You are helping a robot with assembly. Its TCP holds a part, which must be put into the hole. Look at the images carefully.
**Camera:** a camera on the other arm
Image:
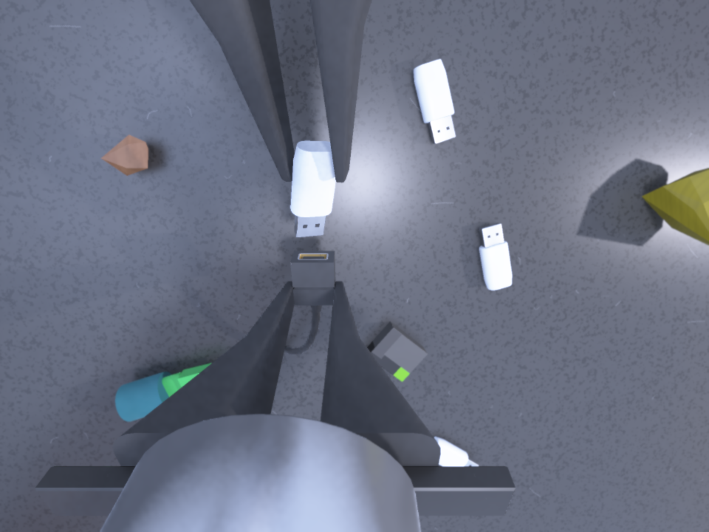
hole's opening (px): x=313, y=256
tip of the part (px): x=308, y=233
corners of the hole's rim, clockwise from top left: x=300, y=254, x=327, y=254, x=326, y=259, x=299, y=259
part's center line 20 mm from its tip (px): x=312, y=193
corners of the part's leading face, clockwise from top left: x=293, y=231, x=320, y=229, x=323, y=235, x=296, y=237
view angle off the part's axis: 52.1 degrees
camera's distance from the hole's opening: 16.2 cm
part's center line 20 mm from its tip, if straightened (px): x=305, y=188
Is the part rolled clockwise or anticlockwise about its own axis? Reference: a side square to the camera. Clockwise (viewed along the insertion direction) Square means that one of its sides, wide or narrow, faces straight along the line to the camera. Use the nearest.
anticlockwise
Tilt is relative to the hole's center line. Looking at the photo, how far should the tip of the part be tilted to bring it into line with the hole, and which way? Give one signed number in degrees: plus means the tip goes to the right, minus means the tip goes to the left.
7.8°
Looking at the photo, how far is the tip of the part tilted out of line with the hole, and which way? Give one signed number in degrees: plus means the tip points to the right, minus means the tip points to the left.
-7.8°
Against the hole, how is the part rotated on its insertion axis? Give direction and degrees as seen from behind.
Anticlockwise 21.5°
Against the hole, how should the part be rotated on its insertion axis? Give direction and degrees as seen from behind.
Clockwise 21.5°
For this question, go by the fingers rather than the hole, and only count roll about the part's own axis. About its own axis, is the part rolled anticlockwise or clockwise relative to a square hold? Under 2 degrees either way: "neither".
anticlockwise
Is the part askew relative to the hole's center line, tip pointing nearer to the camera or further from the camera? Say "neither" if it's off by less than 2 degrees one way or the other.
further
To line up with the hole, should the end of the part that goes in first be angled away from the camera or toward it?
toward
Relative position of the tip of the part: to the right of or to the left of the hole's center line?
left
